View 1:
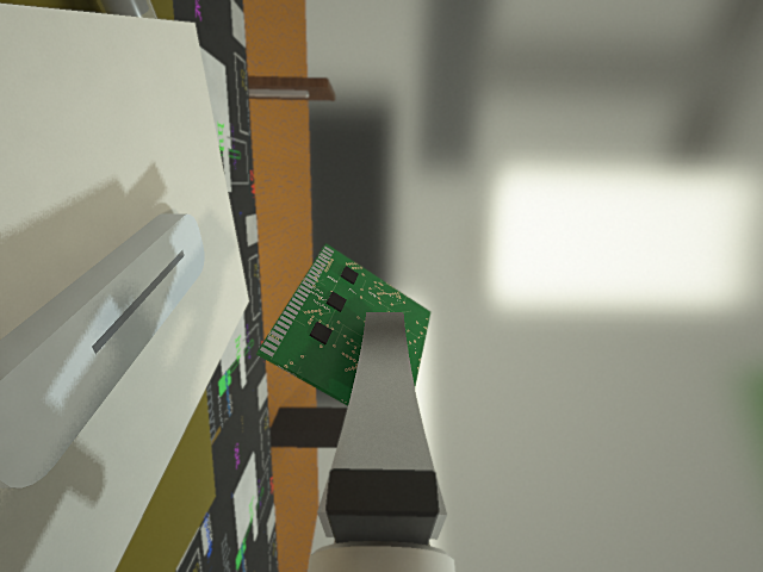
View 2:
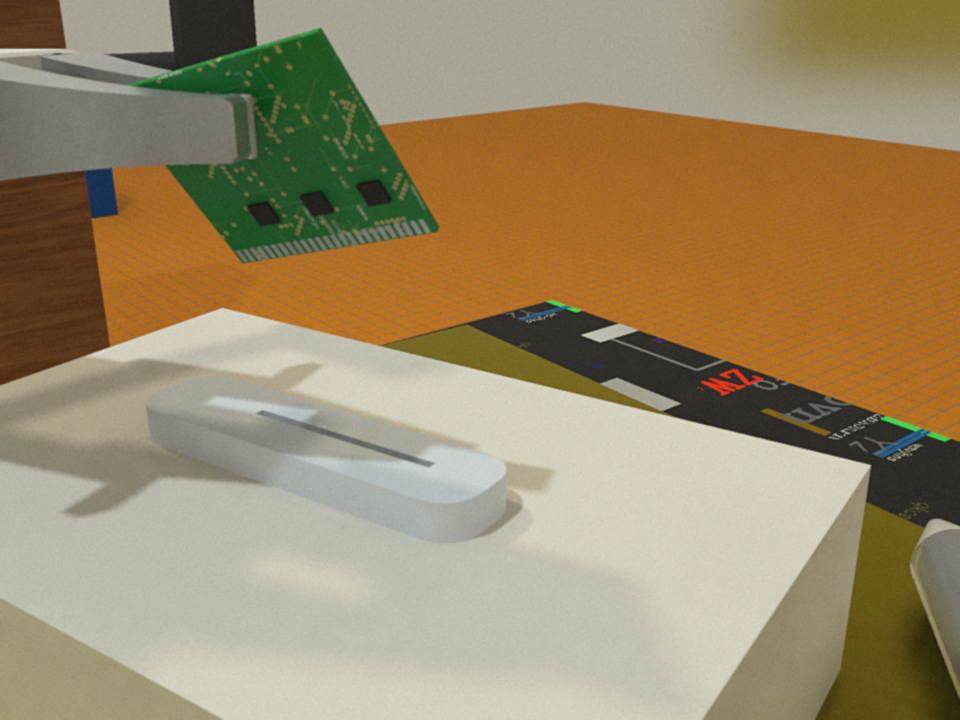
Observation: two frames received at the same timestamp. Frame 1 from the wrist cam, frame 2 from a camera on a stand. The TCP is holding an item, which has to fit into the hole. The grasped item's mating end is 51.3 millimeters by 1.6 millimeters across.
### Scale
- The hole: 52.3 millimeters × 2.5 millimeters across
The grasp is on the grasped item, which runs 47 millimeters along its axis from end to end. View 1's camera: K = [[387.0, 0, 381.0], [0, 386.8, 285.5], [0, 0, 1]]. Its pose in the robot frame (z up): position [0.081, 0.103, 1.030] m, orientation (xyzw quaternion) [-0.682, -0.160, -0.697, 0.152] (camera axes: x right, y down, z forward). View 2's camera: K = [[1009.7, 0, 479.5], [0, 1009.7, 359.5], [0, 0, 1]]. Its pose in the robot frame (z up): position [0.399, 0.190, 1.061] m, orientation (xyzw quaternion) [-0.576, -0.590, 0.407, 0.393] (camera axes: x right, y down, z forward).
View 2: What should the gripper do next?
Swing the item's back end 27° right and 20° farther from the camera, pivoting on its leading end. Turn it 12° clockwise, as seen from its back end. Shift the item 1.6 mm left and 0.5 mm farther from the camera. Then guide it straight in.
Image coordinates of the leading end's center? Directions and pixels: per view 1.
(296, 290)
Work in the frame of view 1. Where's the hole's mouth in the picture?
(147, 292)
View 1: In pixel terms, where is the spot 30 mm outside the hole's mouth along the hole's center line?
(246, 293)
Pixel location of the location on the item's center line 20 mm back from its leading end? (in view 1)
(350, 323)
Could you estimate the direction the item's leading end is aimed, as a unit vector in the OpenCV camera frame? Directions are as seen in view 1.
[-0.83, -0.53, -0.18]
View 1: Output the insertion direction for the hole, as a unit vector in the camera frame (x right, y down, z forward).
[-1.00, -0.02, -0.02]
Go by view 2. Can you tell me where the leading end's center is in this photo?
(336, 246)
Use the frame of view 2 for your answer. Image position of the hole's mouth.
(340, 436)
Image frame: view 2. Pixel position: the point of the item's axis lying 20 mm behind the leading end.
(286, 175)
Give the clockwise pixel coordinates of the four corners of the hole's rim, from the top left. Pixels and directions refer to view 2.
(254, 413), (262, 409), (435, 463), (428, 467)
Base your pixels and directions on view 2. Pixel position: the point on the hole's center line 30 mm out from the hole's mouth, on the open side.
(332, 312)
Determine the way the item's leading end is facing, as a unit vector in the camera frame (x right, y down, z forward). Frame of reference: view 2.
[0.41, 0.65, 0.64]
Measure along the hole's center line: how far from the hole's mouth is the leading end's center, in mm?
44.9 mm
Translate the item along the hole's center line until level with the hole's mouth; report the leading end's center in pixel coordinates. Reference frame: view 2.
(347, 437)
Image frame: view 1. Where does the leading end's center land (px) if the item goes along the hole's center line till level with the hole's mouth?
(148, 287)
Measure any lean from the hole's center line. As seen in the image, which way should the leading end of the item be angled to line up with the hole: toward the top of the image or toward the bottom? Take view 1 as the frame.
bottom
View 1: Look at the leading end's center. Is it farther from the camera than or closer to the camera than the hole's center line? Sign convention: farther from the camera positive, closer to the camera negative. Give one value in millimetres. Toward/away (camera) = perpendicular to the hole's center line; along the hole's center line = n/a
0.9
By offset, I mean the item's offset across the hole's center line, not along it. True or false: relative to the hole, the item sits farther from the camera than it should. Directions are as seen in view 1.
True
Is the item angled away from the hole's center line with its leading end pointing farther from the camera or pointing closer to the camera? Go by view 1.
closer
